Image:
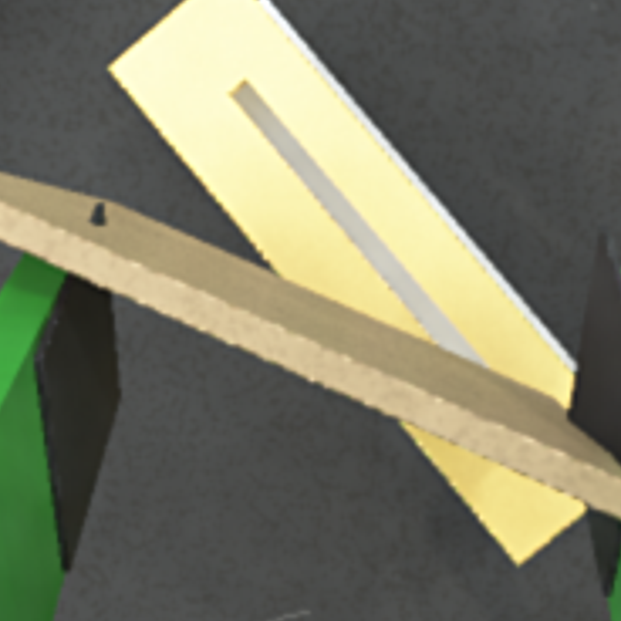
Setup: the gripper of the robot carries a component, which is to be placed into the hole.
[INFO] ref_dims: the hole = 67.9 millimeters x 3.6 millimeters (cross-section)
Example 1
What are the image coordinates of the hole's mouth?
(389, 268)
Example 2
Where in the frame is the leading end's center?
(327, 307)
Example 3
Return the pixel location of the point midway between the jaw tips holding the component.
(347, 314)
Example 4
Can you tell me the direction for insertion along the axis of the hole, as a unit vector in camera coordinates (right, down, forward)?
[0.11, 0.02, 0.99]
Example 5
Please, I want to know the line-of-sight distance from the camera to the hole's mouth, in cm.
16.6 cm
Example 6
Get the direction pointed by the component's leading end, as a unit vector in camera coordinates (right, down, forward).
[0.11, 0.02, 0.99]
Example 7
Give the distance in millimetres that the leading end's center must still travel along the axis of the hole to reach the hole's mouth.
Can't tell exactly when looking along the axis: about 0 to 5 mm. A side view would settle it.
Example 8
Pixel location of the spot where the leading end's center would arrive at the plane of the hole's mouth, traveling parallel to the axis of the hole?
(329, 307)
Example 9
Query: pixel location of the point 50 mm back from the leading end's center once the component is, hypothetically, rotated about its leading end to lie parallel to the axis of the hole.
(270, 312)
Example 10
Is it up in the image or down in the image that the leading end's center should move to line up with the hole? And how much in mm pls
Up, 5 mm
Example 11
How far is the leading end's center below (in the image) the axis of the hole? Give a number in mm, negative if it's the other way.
5
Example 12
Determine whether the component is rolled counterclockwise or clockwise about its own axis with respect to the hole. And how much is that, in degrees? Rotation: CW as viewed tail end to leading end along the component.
Counterclockwise, 26 degrees
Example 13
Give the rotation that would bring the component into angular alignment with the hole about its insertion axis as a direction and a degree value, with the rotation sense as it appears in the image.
clockwise 26 deg
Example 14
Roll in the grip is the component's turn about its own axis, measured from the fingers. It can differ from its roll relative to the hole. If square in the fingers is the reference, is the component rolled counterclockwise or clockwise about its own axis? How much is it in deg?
Clockwise, 21 degrees
